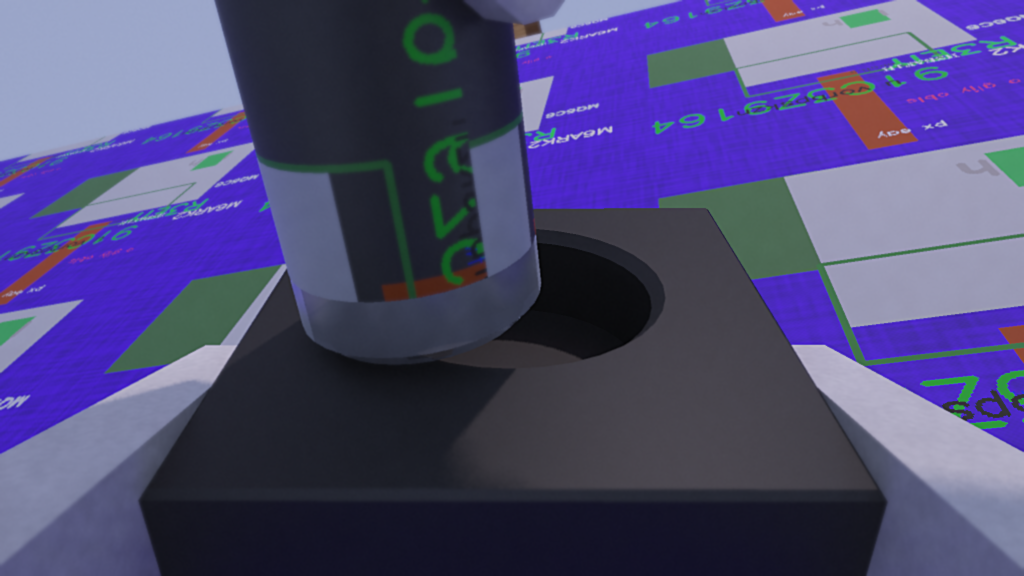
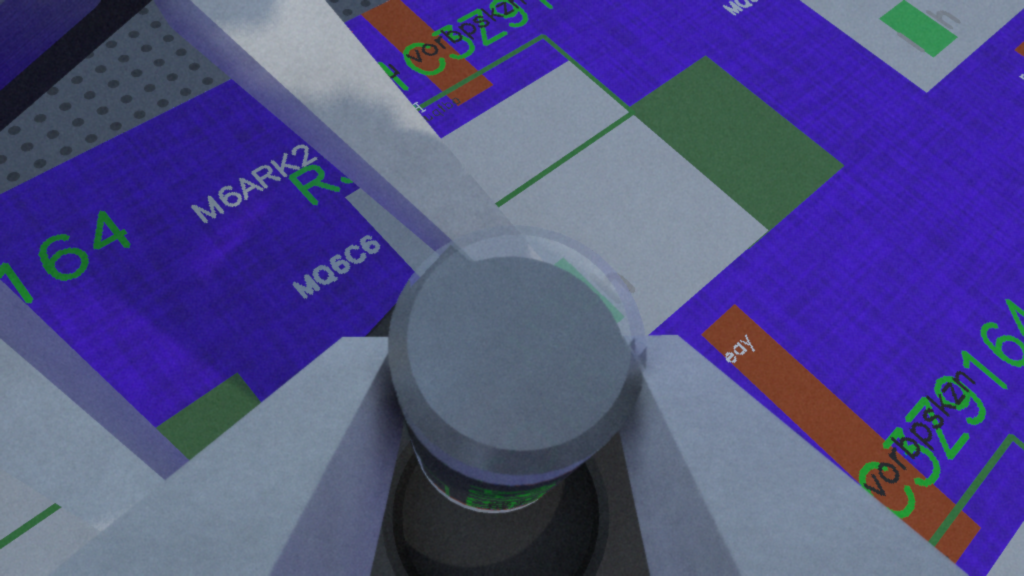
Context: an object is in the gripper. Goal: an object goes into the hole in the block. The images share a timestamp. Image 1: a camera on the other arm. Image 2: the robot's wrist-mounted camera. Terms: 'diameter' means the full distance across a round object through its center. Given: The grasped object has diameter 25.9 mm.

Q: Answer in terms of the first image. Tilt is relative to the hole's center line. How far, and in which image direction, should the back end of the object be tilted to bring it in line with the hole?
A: 6° to the right

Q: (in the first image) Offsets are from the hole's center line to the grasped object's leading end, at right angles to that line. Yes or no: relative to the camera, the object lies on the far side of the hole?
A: No

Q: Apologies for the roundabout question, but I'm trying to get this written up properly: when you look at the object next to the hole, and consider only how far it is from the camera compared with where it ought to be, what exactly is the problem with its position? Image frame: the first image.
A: It's too close to the camera

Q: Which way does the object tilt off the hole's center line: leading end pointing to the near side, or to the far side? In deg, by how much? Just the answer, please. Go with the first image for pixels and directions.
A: 1° to the near side

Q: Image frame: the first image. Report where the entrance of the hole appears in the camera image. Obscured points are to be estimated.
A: (512, 285)

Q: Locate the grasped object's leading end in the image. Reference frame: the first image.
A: (425, 310)

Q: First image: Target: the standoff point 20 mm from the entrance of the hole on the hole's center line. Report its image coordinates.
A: (511, 122)

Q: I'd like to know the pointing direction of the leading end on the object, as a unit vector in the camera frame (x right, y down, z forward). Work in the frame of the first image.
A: [0.11, 0.89, 0.44]

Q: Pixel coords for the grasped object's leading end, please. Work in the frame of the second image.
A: (493, 431)

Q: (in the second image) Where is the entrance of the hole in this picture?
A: (495, 513)

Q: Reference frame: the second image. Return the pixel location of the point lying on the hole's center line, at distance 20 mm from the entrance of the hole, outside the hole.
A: (491, 514)

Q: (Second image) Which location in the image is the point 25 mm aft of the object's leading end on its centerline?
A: (502, 398)

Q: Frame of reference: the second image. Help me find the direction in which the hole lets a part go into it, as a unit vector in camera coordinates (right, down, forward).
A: [0.01, 0.28, 0.96]

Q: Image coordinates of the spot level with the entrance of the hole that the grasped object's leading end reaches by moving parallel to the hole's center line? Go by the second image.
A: (493, 432)

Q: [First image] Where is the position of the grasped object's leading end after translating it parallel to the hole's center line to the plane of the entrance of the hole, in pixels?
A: (426, 321)
